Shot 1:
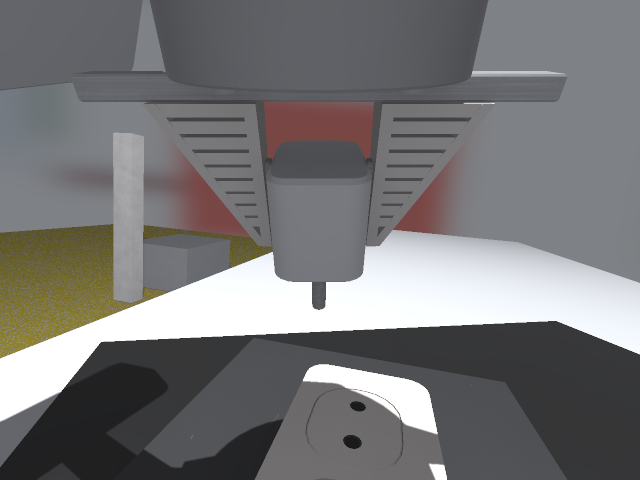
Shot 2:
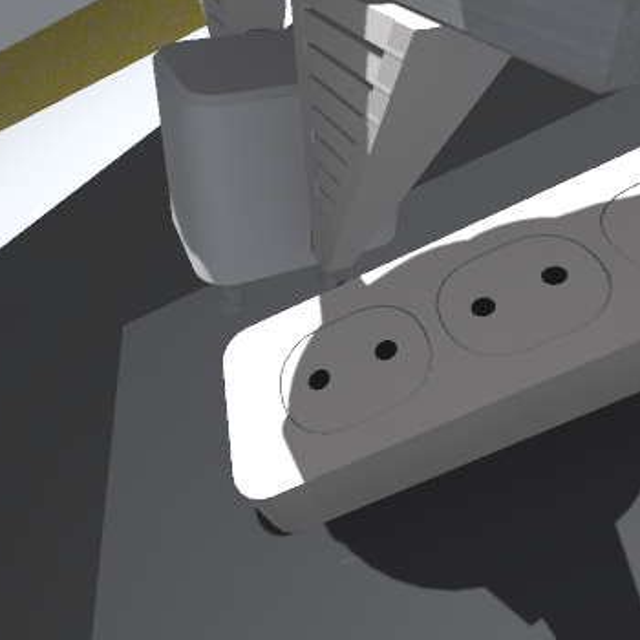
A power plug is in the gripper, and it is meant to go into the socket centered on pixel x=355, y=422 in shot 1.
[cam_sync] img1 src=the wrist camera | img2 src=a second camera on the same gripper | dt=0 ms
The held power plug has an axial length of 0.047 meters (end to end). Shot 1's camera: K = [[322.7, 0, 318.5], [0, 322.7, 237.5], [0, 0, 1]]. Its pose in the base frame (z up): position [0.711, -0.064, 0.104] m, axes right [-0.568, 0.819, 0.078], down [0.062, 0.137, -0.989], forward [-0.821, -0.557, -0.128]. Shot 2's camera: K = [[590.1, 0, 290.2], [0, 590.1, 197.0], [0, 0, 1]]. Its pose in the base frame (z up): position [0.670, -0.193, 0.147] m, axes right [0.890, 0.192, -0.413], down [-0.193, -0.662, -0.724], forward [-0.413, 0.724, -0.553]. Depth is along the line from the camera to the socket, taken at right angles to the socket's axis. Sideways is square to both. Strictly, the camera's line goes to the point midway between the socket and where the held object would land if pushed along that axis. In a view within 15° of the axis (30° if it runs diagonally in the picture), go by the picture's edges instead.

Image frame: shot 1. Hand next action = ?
Tilt the power plug's rear end 24.9 deg to the far side, pivoting on its tip. Twist it 13.3 deg clockwise, as seen from its rear end. Shift the power plug 17.2 mm right and 2.9 mm to the near side. Then push it straight in.

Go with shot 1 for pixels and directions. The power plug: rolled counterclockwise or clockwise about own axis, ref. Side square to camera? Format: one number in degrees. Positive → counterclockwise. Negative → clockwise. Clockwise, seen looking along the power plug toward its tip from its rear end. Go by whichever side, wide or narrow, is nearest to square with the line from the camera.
0.0

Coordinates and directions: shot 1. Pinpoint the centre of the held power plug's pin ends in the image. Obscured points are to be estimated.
(318, 287)

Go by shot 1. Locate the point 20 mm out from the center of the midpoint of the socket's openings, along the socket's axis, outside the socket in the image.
(360, 370)

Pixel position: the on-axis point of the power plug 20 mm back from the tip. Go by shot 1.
(318, 239)

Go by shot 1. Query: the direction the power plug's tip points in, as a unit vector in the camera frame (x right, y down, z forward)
[0.00, 0.85, 0.53]

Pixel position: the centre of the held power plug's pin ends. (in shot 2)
(282, 295)

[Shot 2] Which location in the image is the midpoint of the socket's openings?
(352, 364)

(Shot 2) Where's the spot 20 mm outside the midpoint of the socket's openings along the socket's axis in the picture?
(322, 317)

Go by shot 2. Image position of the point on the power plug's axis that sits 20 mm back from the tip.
(281, 207)

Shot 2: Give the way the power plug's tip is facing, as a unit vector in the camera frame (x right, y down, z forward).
[0.00, 0.85, 0.53]

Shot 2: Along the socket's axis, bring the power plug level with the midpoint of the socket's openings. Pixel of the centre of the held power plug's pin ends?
(367, 423)

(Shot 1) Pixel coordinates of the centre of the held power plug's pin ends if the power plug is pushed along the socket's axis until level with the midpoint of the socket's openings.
(308, 410)

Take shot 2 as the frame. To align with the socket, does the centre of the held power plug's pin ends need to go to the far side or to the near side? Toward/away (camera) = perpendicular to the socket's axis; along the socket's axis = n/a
Far side

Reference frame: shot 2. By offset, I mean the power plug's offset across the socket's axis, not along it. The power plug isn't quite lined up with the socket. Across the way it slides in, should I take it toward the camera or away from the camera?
away
